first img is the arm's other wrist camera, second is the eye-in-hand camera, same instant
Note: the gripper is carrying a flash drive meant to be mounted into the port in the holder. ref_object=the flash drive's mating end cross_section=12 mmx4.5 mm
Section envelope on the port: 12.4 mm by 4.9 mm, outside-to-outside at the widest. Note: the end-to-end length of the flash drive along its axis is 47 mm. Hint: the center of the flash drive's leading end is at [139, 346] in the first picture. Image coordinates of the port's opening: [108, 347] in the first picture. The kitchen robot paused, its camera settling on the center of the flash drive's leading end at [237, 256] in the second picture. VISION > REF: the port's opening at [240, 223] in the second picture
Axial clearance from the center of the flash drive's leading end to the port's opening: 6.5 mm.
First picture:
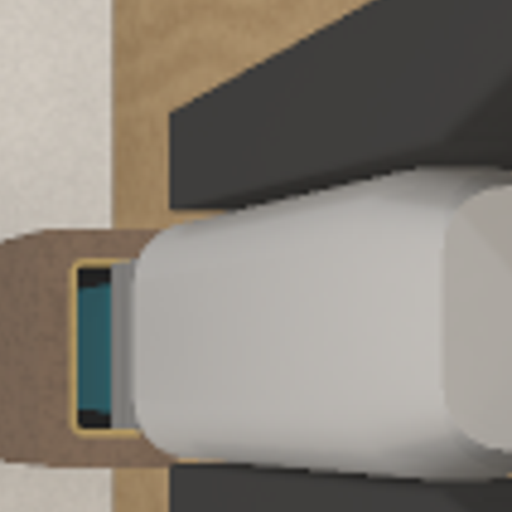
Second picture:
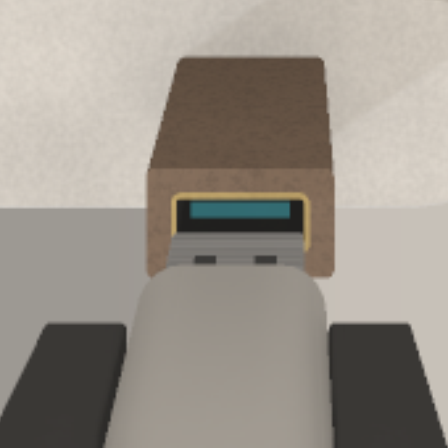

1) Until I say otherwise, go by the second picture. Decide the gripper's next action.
It's lined up and straight, so push it straight in.
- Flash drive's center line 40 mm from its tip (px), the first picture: [444, 324]
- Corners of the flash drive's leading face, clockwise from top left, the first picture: [108, 262], [170, 262], [170, 429], [108, 429]
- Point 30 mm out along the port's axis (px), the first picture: [293, 334]
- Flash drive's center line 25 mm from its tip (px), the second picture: [223, 419]
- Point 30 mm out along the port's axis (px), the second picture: [224, 404]
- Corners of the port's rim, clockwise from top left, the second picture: [176, 198], [304, 198], [304, 248], [176, 248]
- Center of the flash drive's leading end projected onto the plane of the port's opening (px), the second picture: [240, 224]
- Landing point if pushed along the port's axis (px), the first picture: [106, 348]
